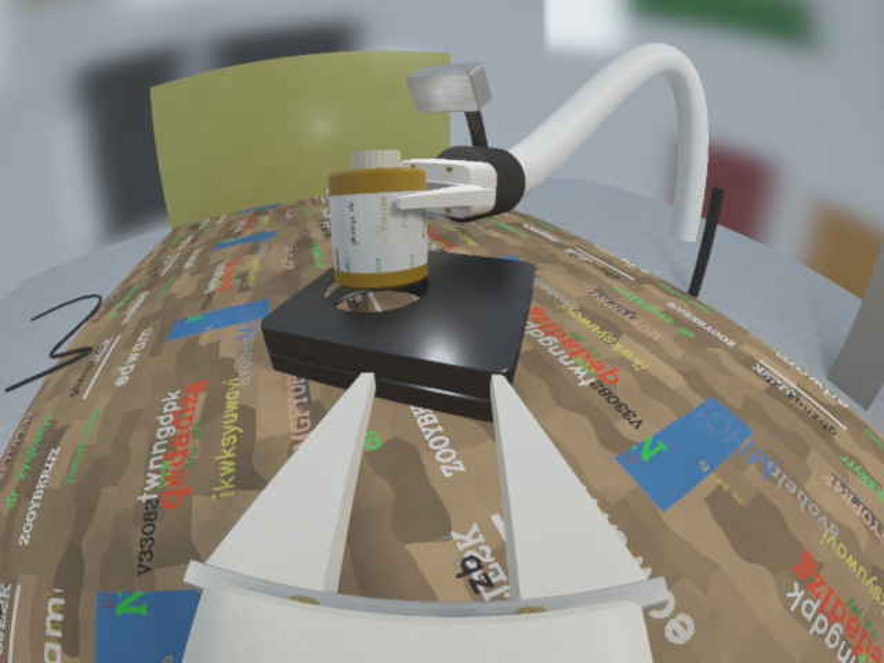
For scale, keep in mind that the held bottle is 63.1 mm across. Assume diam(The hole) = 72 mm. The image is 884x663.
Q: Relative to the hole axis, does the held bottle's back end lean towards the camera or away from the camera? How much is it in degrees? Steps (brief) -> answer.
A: If it were straight, the held bottle would be seen about 67° from end-on
It's seen about 76° from end-on
Its back end leans 76 - 67 = 9° away from the camera, so its leading end points towards the camera
Final answer: away, 9 degrees
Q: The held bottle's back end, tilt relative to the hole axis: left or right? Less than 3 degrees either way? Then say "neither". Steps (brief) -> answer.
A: Leading end at (381, 277)
50 mm back along its center line: (377, 203)
If it were straight, that would be at (376, 205)
The difference has a component of 2.0 px right
At about 1.56 px/mm, that's 2.0 / 1.56 = 1.3 mm
Its back end leans asin(1.3 / 50) = 1° that way, so its leading end points left
Final answer: neither
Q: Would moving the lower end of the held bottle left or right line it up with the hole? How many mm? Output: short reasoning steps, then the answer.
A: Leading end at (381, 277), hole at (375, 285)
Gap along the axis ≈ 5.3 mm
Pushed straight in, it lands at (382, 284)
Its miss has a component of 6.4 px right
Scale that way ≈ 1.45 px/mm
Offset = 6.4 / 1.45 = 4.4 mm
Final answer: left, 4.4 mm
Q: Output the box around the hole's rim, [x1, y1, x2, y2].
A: [324, 265, 428, 310]
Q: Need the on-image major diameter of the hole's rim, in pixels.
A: 104 px
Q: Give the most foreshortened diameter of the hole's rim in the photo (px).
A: 44 px
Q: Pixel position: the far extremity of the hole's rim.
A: (374, 266)
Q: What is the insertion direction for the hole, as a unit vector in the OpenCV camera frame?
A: [0.01, 0.85, 0.53]
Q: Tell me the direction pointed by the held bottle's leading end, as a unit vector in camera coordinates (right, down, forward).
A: [0.01, 0.92, 0.39]
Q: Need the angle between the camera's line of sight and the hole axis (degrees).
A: 66 degrees
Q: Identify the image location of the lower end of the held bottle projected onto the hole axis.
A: (375, 278)
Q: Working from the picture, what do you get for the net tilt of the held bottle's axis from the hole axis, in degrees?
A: 9 degrees
